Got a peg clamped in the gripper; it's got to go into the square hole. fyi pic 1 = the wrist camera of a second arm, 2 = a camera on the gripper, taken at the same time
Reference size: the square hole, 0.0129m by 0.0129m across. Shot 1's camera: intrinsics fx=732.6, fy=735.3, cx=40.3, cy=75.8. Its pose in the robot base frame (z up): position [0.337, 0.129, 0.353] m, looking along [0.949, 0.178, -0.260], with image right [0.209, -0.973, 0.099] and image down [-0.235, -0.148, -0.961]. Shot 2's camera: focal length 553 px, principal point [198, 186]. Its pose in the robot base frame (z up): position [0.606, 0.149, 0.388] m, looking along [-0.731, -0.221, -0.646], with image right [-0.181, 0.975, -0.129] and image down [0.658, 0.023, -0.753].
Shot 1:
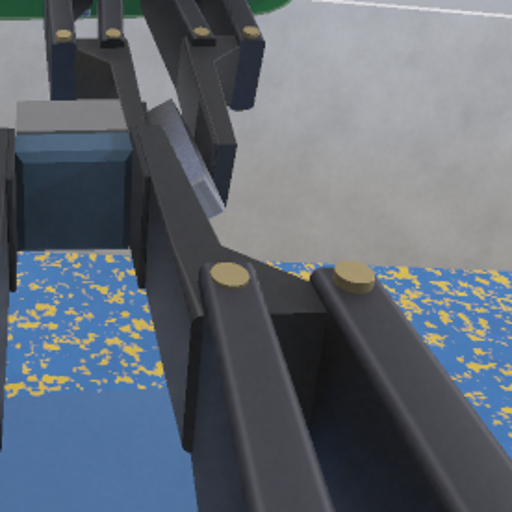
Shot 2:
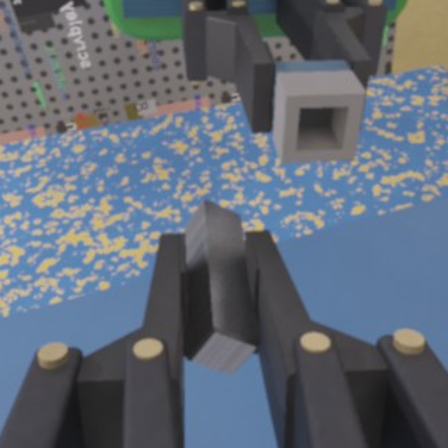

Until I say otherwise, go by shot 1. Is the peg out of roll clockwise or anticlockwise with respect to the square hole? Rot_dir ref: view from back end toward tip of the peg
Clockwise
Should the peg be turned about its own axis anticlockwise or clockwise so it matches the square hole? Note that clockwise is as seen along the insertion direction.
Anticlockwise
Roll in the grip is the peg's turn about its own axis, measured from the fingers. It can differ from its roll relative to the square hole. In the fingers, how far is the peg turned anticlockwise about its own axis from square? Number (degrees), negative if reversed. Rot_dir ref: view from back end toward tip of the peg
-30
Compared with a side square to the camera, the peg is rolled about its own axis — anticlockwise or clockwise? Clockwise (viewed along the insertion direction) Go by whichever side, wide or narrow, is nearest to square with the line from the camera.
Clockwise
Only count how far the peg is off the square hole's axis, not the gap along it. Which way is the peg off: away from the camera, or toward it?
away
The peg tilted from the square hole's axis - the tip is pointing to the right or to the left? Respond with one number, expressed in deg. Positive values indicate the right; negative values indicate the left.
0
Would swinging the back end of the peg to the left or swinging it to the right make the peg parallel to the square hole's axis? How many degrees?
0 degrees
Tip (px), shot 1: [194, 205]
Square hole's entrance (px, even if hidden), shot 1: [68, 145]
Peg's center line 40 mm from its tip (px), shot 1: [166, 130]
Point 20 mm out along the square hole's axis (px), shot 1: [64, 106]
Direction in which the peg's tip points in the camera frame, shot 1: [0.01, 0.37, -0.93]
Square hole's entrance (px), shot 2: [321, 129]
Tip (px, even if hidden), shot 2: [211, 220]
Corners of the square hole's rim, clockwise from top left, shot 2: [299, 108], [348, 106], [342, 149], [295, 150]
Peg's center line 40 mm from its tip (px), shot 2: [221, 333]
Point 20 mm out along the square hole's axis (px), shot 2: [340, 168]
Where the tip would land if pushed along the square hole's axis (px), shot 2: [210, 198]
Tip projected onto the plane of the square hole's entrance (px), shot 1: [204, 229]
